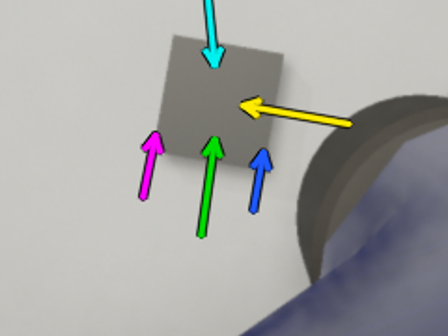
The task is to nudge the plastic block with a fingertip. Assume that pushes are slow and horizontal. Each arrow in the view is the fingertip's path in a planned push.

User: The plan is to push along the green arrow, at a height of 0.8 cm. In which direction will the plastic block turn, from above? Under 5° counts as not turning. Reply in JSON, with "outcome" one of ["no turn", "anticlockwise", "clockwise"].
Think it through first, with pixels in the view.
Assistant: The push goes from (201, 235) to (214, 139).
In the view, it goes mostly up.
The center of mass is at (219, 100).
The push's line passes through the center of mass.
Pushing up, through the center of mass, slides it with almost no turn.
Answer: {"outcome": "no turn"}
